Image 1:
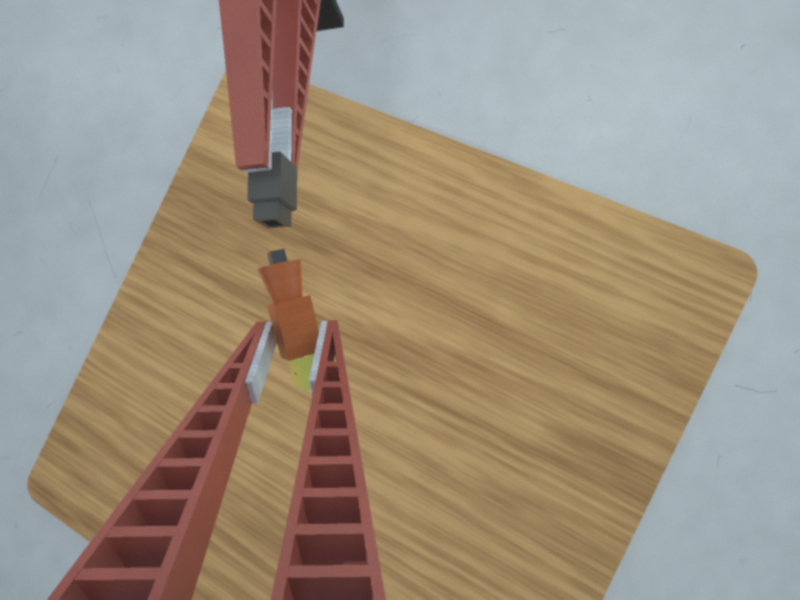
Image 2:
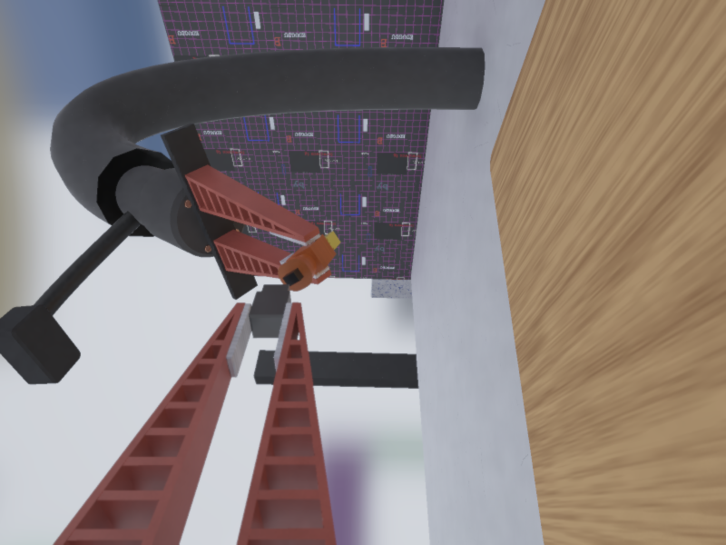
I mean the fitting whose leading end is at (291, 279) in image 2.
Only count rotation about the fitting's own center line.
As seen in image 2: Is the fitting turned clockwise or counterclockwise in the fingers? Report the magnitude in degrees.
25° counterclockwise
